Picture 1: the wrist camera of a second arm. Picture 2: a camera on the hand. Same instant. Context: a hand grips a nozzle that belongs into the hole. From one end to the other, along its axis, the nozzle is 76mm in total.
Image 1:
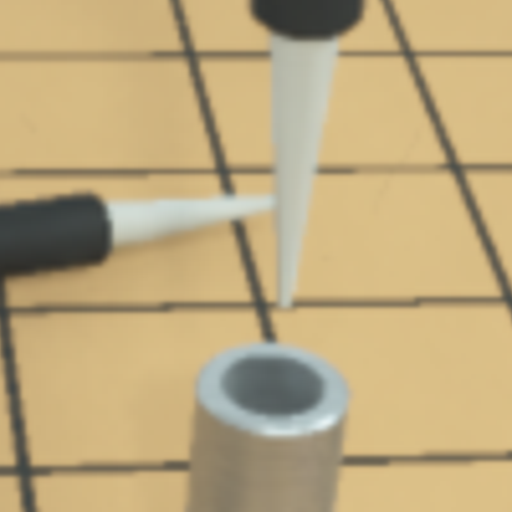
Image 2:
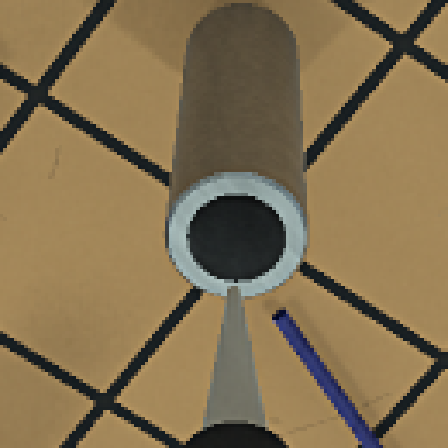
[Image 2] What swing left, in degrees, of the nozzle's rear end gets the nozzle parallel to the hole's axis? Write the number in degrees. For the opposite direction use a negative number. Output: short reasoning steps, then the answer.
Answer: Leading end at (234, 291)
20 mm back along its center line: (234, 413)
If it were straight, that would be at (230, 423)
The difference has a component of 4.3 px right
At about 12.33 px/mm, that's 4.3 / 12.33 = 0.3 mm
Its rear end leans asin(0.3 / 20) = 1° that way, so its leading end points left
=> 1
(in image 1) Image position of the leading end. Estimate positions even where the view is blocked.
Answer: (283, 304)
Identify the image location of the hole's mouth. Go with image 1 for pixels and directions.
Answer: (273, 385)
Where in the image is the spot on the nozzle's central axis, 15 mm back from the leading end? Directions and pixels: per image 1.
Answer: (295, 155)
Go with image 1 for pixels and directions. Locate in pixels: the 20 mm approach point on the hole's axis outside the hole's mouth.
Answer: (293, 199)
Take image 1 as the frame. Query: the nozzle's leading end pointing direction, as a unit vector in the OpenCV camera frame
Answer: [-0.05, 0.82, 0.56]
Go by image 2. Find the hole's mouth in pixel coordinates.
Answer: (236, 238)
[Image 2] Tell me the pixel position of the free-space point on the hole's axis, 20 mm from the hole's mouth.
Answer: (233, 355)
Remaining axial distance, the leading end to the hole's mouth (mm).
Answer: 9.1 mm
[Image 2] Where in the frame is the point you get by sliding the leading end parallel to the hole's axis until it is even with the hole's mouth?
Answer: (235, 241)
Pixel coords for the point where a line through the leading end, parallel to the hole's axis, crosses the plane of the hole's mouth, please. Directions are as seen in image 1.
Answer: (275, 387)
